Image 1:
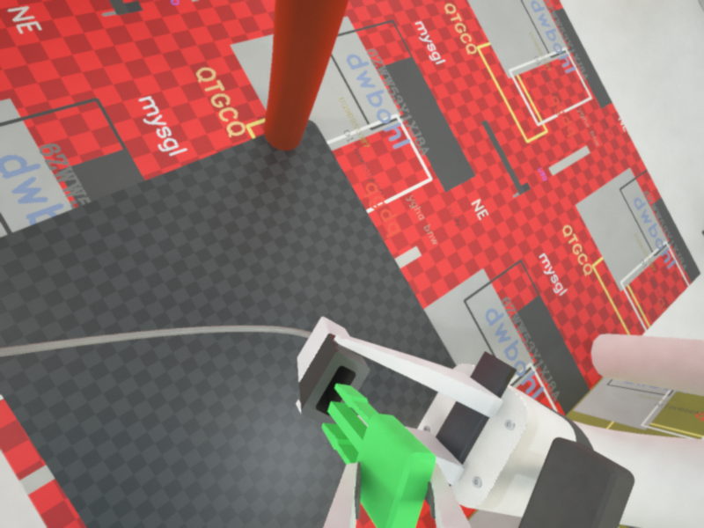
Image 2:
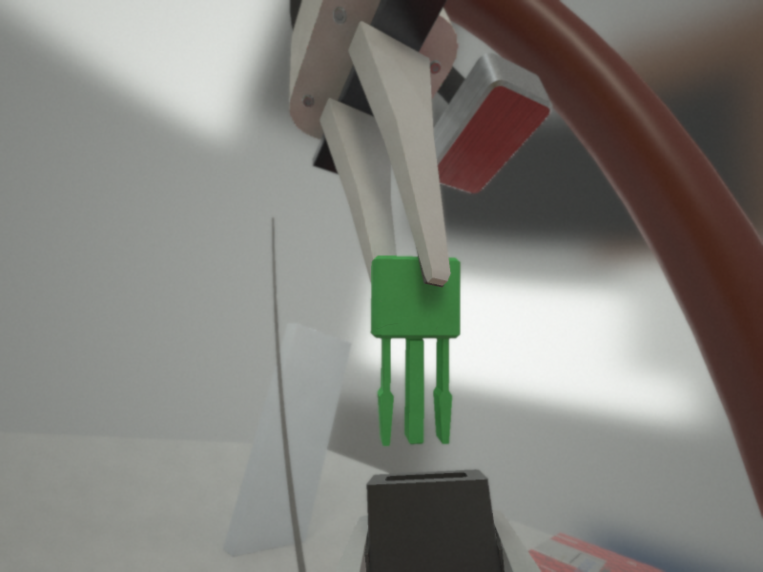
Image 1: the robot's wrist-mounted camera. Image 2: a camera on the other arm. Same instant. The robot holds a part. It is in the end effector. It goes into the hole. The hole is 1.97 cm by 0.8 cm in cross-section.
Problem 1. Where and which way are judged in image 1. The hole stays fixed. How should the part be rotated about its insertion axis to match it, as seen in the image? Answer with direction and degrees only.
clockwise 12 degrees

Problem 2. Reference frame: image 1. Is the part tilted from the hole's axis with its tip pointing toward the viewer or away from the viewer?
Toward

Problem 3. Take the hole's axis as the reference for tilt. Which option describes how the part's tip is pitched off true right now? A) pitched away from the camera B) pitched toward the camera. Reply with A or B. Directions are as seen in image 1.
B

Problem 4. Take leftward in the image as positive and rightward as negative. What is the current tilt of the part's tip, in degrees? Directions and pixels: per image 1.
14°

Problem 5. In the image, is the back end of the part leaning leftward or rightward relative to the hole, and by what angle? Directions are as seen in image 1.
Rightward, 14°

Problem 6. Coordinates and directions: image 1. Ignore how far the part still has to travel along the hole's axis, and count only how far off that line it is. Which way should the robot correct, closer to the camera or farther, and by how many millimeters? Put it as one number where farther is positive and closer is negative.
-1.8 mm

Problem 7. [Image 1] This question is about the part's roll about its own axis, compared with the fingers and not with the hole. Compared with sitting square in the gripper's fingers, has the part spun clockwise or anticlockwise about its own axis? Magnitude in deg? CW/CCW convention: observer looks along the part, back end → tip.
26 deg clockwise

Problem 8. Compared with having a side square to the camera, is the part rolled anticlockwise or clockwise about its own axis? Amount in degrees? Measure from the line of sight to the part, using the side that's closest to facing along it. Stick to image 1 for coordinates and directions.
35 deg anticlockwise
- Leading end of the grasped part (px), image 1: (336, 406)
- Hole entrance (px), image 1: (335, 390)
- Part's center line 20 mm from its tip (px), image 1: (362, 438)
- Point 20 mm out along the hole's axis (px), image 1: (343, 417)
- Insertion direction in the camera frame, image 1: [-0.18, -0.07, 0.98]
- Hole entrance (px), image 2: (426, 476)
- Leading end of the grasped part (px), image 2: (413, 440)
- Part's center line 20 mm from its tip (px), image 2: (414, 359)
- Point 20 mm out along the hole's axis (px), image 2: (418, 391)
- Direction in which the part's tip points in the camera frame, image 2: [-0.01, 1.00, -0.06]
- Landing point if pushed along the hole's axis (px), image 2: (416, 477)
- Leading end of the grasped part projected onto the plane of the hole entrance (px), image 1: (333, 396)
